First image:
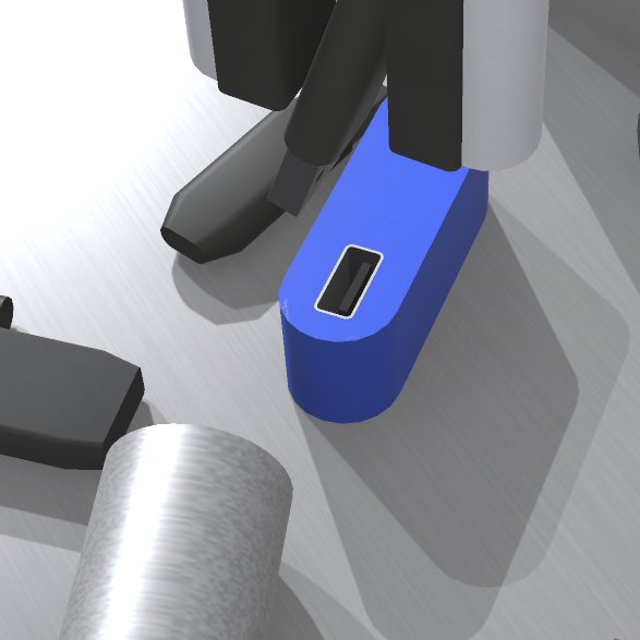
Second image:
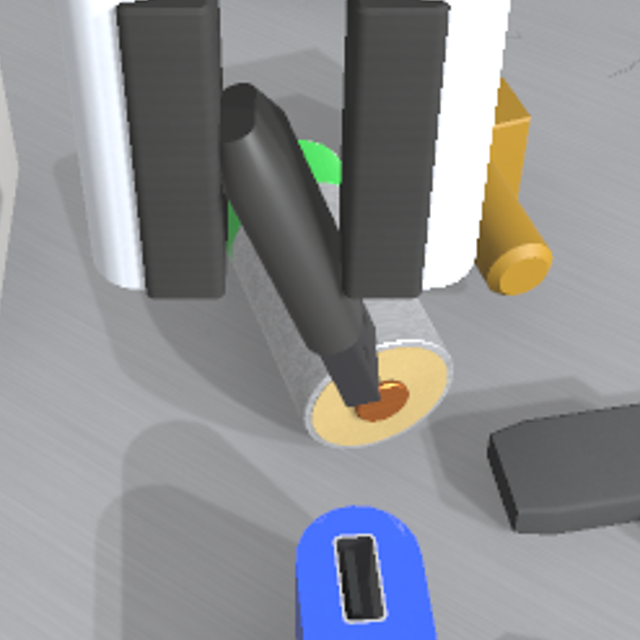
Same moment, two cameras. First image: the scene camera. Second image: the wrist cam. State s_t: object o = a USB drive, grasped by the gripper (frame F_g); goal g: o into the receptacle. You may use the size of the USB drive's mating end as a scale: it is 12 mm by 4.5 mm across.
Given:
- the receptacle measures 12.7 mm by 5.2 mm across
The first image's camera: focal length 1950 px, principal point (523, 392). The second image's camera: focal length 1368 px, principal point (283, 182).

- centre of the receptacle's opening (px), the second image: (359, 577)
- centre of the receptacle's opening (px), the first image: (349, 281)
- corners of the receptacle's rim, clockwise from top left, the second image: (335, 538), (372, 535), (384, 618), (346, 621)
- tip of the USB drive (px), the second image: (361, 367)
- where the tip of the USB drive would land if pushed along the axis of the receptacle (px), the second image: (353, 508)
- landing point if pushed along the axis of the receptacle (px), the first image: (316, 336)
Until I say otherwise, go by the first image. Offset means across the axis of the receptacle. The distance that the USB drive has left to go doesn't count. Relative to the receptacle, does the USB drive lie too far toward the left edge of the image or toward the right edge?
It lies too far toward the left edge.
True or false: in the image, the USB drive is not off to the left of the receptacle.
False
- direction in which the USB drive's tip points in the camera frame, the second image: [0.33, 0.67, 0.66]
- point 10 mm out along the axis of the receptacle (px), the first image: (346, 235)
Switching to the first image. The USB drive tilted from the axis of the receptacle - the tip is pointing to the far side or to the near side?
far side
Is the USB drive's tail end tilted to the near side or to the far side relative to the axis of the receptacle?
near side
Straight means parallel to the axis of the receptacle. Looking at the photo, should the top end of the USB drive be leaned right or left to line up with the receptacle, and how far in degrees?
Left, 17°
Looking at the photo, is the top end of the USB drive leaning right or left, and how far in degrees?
Right, 17°
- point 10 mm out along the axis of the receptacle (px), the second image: (362, 538)
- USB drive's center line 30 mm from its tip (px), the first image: (365, 33)
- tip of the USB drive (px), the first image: (303, 178)
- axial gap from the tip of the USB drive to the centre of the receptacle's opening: 32 mm
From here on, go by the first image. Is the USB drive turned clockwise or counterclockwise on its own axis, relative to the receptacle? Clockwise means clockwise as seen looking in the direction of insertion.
clockwise
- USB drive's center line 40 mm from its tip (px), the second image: (254, 150)
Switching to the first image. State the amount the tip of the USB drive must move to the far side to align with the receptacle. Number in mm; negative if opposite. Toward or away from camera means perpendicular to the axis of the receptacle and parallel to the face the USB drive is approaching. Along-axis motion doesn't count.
+10
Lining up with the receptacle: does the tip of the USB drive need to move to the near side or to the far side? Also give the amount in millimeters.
far side, 10 mm
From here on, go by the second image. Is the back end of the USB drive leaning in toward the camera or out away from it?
toward
